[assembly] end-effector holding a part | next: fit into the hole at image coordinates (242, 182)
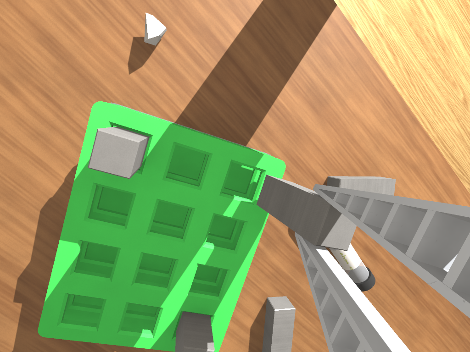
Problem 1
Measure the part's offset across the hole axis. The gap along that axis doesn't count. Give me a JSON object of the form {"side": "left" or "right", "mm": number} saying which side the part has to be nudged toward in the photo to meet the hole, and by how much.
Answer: {"side": "left", "mm": 21.8}

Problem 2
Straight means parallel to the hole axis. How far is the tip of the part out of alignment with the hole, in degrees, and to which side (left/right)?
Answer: 10 degrees, left

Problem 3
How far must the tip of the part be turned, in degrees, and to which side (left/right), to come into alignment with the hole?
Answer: 10 degrees, right

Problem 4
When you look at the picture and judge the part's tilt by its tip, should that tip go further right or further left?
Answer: The tip should go further right.

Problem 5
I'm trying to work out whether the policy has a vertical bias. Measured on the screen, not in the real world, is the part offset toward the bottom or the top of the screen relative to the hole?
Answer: Bottom

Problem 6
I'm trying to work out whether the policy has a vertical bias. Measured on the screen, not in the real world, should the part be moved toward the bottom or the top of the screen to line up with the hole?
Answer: Top
